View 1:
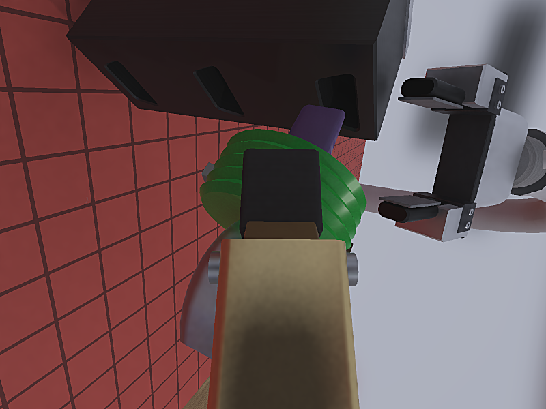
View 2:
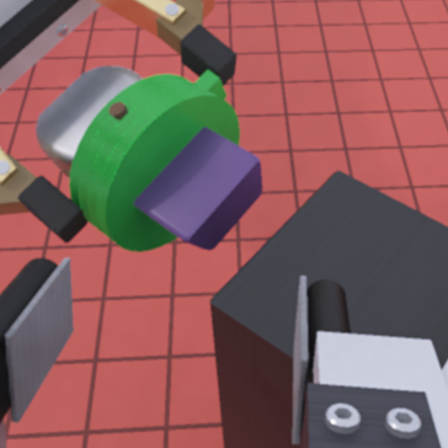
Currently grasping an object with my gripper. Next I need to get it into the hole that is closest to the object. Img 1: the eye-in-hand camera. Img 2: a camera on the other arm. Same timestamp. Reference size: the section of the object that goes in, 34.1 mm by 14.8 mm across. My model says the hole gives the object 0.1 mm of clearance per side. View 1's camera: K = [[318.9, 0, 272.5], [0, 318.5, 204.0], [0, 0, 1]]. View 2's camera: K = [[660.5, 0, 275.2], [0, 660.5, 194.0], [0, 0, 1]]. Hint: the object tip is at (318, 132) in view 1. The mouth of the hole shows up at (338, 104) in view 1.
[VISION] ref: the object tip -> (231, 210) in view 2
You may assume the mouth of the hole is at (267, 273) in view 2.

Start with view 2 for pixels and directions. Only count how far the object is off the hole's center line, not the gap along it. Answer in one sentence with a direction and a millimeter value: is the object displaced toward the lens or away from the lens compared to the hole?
It is displaced 5.9 mm away from the lens.

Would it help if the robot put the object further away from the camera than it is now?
No

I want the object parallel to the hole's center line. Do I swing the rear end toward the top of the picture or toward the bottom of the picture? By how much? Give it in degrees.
2.5° down

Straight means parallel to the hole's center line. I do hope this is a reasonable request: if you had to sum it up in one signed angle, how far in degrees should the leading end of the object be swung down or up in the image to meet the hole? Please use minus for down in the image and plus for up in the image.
+2.5°

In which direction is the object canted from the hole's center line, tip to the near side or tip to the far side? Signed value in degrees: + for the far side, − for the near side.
-6.1

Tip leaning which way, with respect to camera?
Toward the camera.

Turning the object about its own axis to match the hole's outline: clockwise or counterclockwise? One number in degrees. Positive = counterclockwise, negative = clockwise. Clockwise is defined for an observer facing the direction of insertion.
+17.6

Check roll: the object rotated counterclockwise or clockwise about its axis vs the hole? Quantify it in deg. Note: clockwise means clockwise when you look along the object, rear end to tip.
17.6° clockwise

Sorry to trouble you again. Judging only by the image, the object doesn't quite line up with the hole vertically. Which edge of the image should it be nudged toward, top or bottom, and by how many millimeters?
Bottom, 10.1 mm

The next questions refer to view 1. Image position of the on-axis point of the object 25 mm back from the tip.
(291, 186)

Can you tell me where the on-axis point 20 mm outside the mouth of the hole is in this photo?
(324, 143)

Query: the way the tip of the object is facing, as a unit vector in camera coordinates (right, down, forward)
[0.43, -0.84, 0.34]

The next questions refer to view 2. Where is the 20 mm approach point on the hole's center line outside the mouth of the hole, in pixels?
(213, 239)

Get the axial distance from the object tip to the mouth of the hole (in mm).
22.7

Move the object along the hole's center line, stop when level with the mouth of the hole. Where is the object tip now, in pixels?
(292, 246)

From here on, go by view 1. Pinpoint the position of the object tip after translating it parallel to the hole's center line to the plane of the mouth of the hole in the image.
(335, 85)

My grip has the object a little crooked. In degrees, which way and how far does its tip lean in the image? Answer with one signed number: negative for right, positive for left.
-5.4°

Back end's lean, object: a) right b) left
b

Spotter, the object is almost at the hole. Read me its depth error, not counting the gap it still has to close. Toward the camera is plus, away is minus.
+11.1 mm
